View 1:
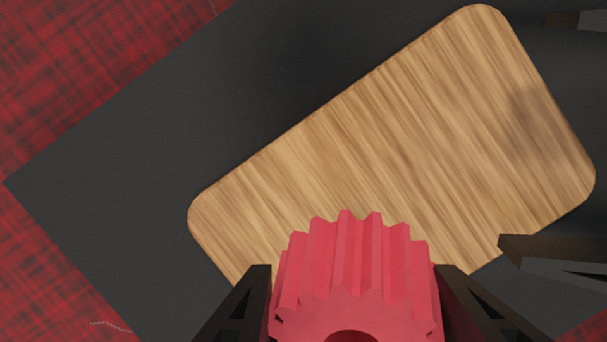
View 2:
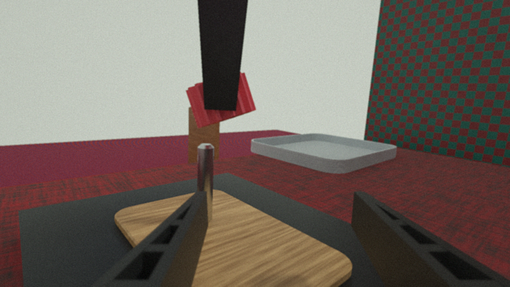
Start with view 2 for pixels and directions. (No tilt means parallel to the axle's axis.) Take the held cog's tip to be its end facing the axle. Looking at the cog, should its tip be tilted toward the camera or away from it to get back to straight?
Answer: away
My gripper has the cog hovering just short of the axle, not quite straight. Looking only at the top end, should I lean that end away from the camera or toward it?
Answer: Toward the camera.
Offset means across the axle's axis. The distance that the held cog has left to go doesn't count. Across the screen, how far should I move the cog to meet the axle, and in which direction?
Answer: 10 mm to the left
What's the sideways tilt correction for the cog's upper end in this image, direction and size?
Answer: Right, 19.6°
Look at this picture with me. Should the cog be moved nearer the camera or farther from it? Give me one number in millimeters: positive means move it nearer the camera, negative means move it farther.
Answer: +3 mm
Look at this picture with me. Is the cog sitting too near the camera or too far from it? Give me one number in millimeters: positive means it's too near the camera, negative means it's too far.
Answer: -3 mm
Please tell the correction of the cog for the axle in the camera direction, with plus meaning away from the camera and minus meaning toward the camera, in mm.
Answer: -3 mm
